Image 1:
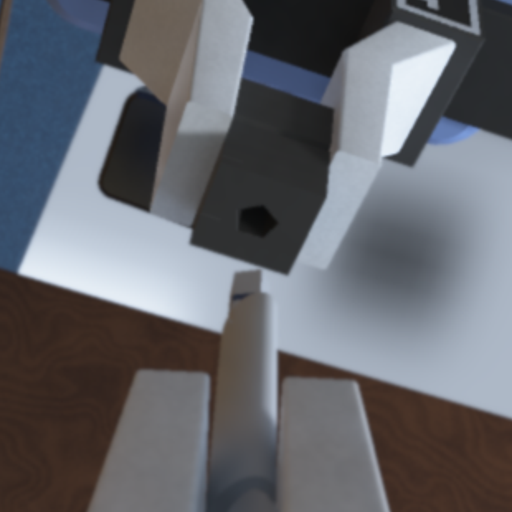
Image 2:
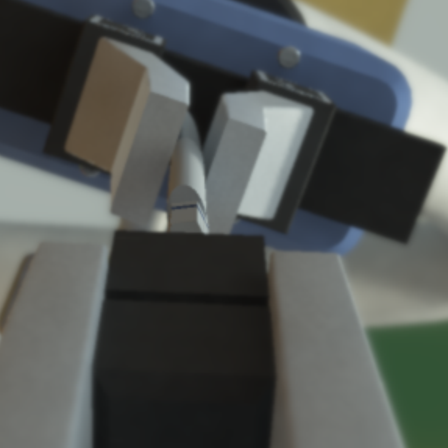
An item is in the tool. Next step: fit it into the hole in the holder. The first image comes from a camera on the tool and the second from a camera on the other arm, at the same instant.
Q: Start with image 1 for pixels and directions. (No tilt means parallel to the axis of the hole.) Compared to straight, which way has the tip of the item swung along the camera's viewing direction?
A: Away from the camera
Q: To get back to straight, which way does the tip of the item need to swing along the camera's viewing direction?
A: Toward the camera
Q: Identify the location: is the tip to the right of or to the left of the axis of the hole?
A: Right
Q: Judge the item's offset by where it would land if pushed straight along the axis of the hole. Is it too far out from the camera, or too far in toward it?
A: Too far in toward the camera, 4.4 mm.
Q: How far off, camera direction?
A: 4.4 mm too close to the camera.
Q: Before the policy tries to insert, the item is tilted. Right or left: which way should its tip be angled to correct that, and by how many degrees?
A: Right, 3 degrees
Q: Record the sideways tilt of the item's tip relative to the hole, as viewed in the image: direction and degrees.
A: Left, 3°
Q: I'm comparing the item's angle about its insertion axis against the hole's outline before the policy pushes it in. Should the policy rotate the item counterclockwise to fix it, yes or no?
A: Yes.
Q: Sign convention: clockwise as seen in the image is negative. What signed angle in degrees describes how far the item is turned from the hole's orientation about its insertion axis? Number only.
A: -9
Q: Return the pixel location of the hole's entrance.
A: [255, 221]
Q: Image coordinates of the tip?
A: [250, 286]
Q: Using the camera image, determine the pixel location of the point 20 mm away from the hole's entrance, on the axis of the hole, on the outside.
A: [240, 318]
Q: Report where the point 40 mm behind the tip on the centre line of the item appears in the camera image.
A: [241, 482]
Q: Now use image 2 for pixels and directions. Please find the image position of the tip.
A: [186, 239]
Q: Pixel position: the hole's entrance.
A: [186, 295]
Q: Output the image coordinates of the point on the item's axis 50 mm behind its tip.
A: [187, 158]
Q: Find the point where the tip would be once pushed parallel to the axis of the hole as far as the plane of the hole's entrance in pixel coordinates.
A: [182, 328]
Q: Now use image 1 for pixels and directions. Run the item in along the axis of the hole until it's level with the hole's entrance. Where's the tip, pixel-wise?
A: [263, 197]
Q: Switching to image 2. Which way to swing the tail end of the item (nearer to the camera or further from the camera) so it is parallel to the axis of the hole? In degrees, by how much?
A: Nearer, 15°
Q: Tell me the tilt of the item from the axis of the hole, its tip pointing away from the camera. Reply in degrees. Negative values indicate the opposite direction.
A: -15
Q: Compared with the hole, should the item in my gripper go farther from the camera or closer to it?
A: It should go closer to the camera.
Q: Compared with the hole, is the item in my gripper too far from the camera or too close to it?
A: It's too far from the camera.
